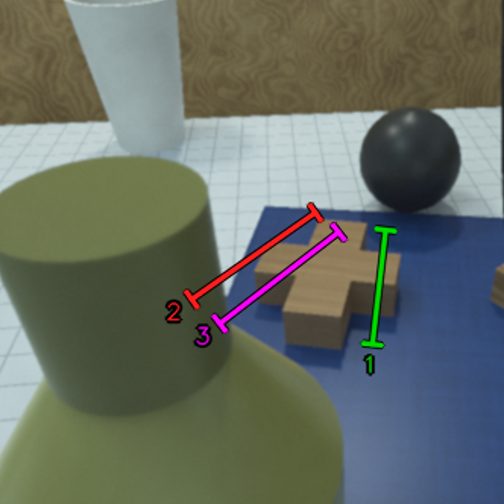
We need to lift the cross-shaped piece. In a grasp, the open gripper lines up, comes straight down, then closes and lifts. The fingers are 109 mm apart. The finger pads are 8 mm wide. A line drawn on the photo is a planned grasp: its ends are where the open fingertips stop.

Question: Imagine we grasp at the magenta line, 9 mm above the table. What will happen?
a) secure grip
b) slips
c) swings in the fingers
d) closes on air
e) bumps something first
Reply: a
